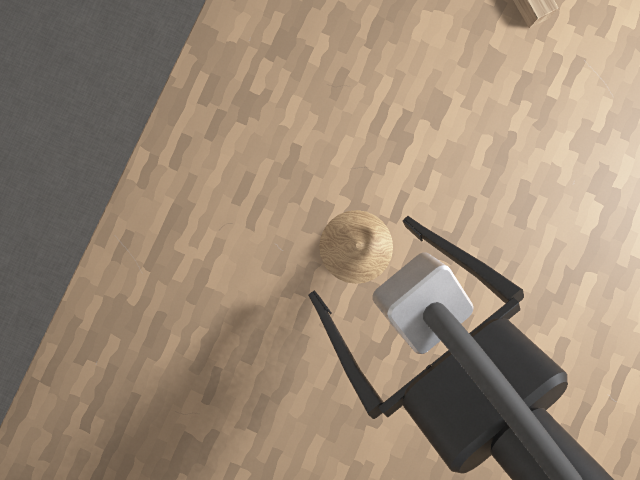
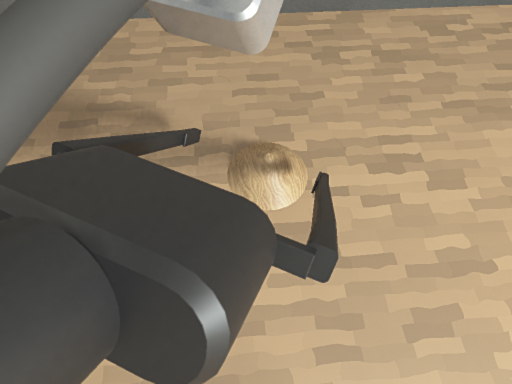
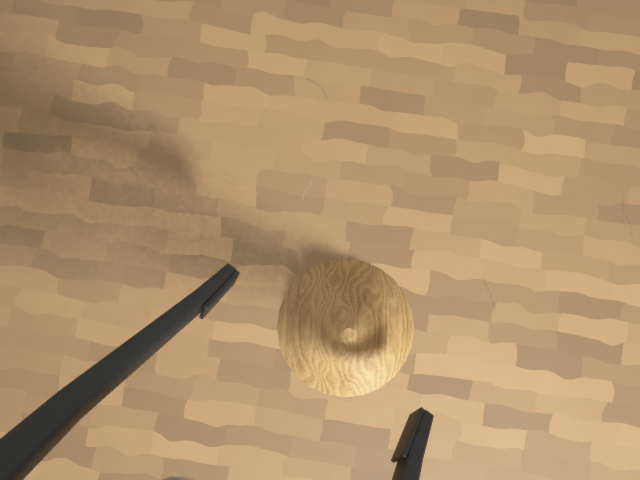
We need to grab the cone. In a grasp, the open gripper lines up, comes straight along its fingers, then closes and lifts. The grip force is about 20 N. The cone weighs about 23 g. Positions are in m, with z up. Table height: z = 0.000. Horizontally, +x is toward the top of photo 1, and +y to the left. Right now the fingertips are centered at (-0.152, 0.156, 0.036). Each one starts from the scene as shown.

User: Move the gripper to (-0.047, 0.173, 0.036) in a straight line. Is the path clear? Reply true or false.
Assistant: true

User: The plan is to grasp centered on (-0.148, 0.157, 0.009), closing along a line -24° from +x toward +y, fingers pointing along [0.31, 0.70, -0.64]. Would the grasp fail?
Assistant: Yes

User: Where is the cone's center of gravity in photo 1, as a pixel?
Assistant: (356, 246)
